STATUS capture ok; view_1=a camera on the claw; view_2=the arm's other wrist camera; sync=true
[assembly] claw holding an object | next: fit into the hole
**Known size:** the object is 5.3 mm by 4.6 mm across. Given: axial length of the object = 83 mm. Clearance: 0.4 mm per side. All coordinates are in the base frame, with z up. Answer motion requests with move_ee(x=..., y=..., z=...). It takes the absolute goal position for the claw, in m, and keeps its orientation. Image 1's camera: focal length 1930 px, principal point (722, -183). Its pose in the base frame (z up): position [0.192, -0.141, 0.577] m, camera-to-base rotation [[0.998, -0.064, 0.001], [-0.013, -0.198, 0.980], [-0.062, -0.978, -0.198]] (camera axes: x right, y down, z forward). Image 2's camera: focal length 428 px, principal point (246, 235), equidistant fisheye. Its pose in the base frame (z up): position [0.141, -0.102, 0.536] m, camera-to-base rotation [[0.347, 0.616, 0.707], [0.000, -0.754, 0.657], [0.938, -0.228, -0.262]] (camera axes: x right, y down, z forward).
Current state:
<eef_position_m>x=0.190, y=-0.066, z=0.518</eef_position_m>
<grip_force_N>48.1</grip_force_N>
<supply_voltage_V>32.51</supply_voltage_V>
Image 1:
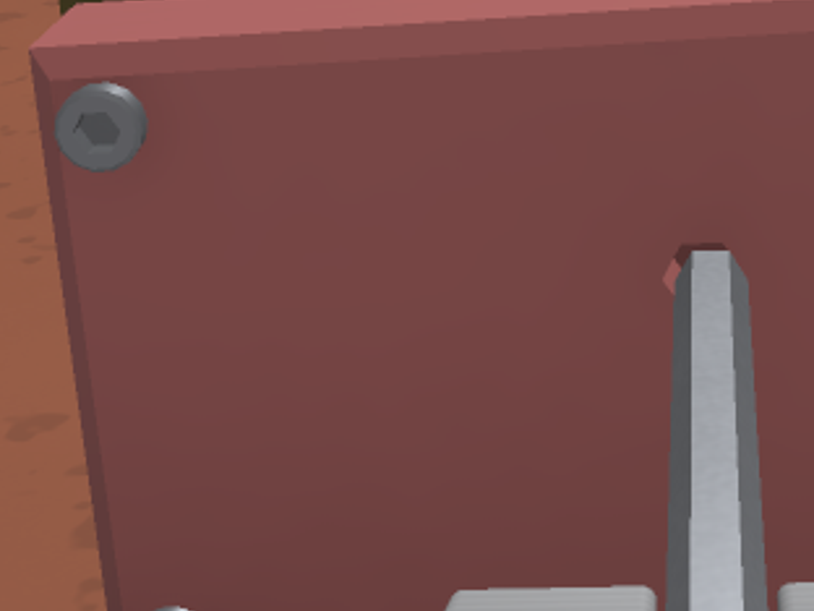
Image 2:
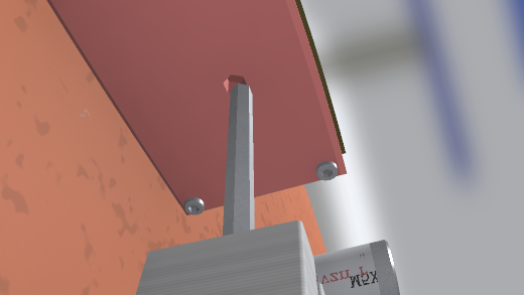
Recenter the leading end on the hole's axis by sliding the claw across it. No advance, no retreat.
move_ee(x=0.189, y=-0.066, z=0.517)

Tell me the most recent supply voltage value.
32.51 V
